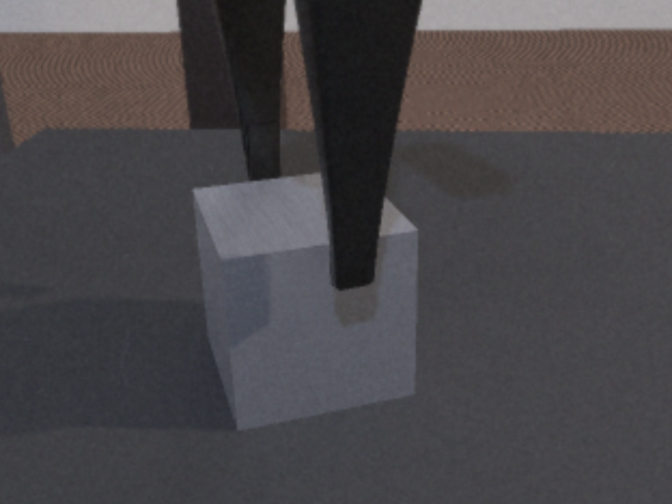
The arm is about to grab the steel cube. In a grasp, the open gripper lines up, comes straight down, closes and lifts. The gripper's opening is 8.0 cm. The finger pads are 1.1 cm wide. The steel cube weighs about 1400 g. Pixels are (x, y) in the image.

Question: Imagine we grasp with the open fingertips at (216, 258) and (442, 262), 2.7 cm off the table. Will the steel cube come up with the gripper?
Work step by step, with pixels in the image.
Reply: Way in: clear.
The fingers overlap it by 3.0 cm from their tips.
They meet a corner or a slope.
That's too steep for friction to hold.
Answer: No
